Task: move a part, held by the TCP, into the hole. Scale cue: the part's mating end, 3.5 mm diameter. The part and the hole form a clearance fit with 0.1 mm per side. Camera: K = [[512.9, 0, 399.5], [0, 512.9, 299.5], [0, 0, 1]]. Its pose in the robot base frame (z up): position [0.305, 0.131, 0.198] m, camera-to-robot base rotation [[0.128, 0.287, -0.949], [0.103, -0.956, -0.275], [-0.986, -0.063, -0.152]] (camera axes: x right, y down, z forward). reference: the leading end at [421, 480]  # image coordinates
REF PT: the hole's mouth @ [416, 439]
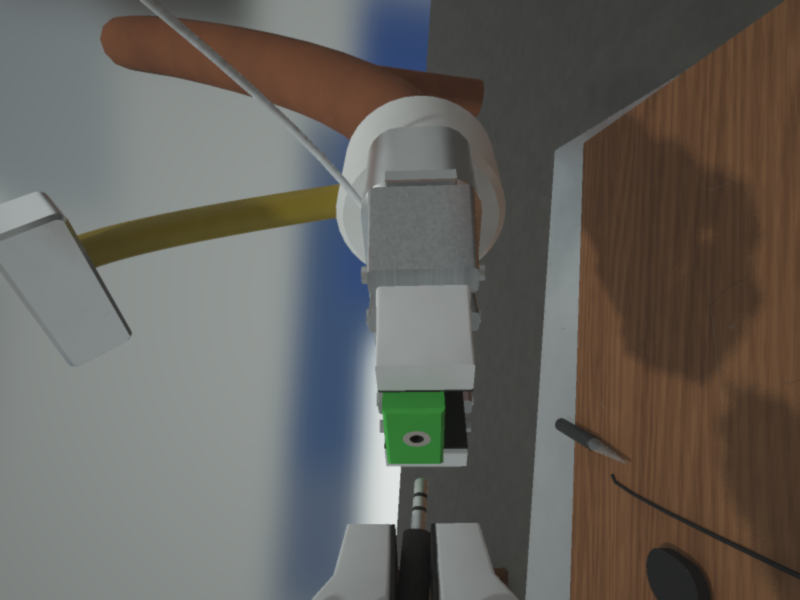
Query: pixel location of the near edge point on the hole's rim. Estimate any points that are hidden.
[416, 434]
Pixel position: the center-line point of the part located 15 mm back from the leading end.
[417, 539]
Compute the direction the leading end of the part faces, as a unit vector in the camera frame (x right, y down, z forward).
[0.10, -0.67, 0.73]
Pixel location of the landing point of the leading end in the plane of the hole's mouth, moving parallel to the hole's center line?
[421, 455]
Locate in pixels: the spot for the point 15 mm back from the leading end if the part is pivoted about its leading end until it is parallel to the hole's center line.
[422, 539]
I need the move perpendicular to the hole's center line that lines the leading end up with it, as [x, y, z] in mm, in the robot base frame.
[3.2, 6.9, 2.5]
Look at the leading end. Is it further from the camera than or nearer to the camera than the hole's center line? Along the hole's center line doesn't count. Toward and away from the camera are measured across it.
Further
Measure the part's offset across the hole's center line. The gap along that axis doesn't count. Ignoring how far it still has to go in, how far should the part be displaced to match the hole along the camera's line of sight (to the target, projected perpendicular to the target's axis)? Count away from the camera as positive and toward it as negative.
-7.9 mm
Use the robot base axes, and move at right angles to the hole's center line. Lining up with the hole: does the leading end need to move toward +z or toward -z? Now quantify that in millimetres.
2.5 mm +z
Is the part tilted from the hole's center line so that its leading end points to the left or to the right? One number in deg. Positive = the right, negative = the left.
5
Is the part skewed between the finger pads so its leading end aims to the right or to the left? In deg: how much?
6 deg right
